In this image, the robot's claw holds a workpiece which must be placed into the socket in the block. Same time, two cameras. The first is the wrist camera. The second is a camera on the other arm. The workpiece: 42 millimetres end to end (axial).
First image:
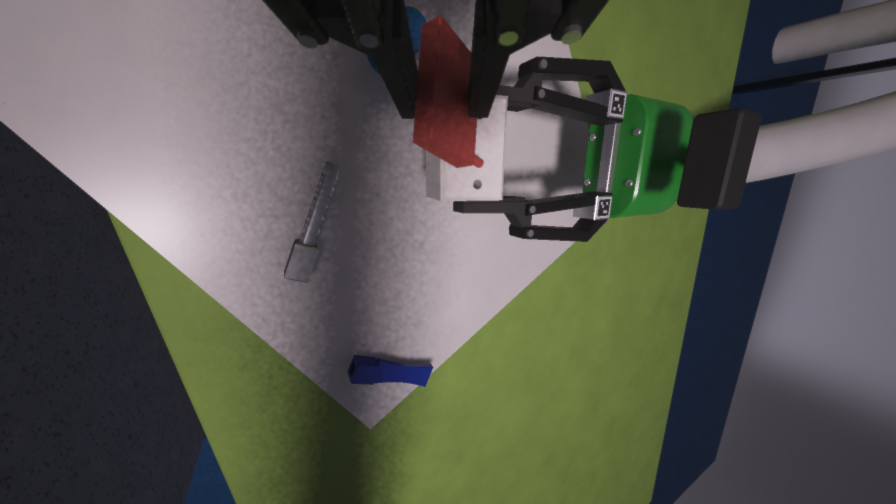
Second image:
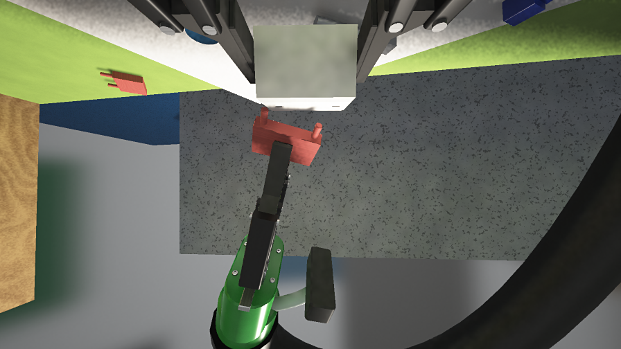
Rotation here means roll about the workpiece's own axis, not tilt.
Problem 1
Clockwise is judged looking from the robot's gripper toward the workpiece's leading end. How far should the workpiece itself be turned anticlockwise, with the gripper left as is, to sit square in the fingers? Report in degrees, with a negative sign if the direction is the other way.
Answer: 5
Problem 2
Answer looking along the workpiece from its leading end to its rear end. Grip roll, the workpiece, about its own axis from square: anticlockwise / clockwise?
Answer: anticlockwise
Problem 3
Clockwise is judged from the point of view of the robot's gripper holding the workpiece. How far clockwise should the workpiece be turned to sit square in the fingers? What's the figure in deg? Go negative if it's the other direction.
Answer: -5
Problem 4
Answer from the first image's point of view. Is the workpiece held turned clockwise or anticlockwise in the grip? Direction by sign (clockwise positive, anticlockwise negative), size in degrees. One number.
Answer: 5
